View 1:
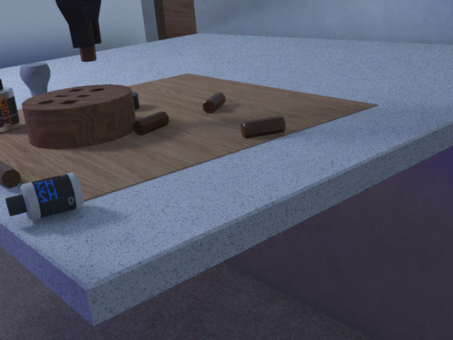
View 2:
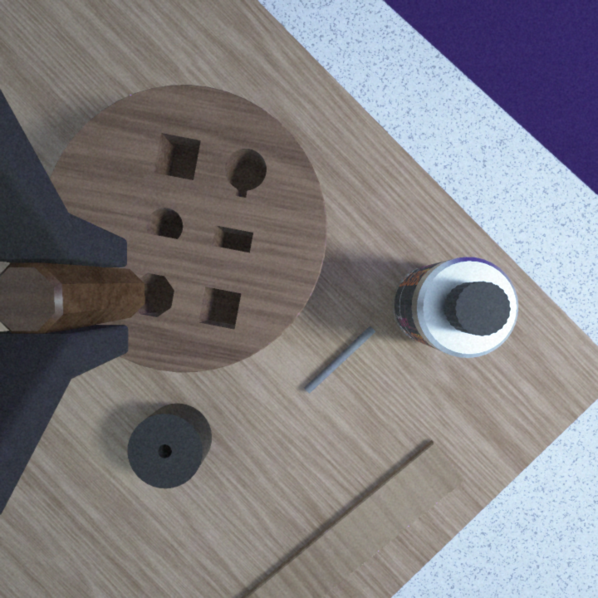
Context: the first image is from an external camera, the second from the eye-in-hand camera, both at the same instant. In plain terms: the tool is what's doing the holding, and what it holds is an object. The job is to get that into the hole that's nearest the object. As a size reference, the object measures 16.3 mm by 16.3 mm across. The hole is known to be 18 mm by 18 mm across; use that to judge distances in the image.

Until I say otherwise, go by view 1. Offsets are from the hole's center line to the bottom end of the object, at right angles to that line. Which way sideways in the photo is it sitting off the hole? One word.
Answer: left
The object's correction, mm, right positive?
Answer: 3.7 mm
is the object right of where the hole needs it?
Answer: no
